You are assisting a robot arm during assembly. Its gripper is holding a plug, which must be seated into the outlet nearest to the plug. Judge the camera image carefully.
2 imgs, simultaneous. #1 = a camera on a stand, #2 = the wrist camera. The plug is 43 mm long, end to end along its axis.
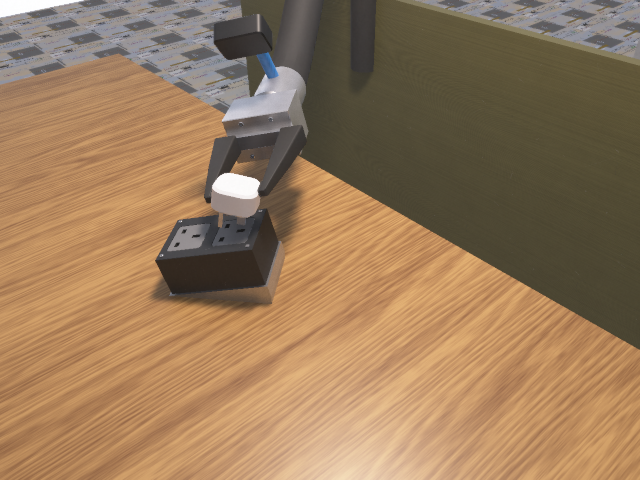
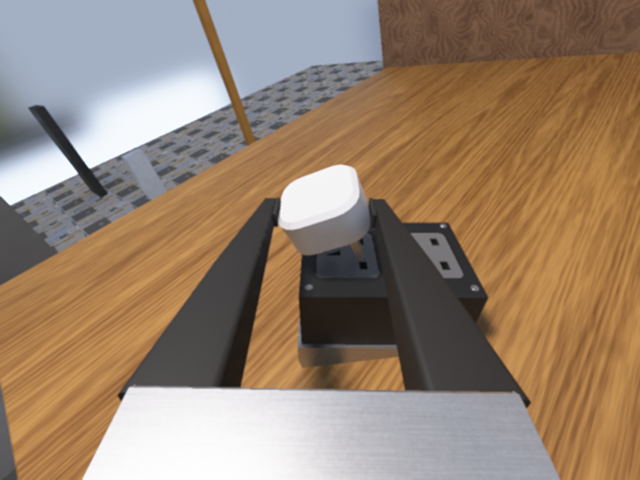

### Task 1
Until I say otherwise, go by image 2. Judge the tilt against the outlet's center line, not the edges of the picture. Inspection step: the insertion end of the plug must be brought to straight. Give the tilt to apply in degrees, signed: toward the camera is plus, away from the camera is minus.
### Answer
8°
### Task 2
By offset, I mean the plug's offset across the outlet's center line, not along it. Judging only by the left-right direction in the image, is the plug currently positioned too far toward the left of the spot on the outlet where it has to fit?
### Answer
Yes
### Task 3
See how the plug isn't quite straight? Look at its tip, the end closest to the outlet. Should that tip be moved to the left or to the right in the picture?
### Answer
Left
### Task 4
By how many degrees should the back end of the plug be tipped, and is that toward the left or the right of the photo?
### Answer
22°, toward the right.
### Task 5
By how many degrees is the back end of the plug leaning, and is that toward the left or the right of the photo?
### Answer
22°, toward the left.
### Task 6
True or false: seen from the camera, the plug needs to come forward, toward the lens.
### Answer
False
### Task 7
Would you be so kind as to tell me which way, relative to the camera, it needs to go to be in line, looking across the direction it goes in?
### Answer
Away from the camera
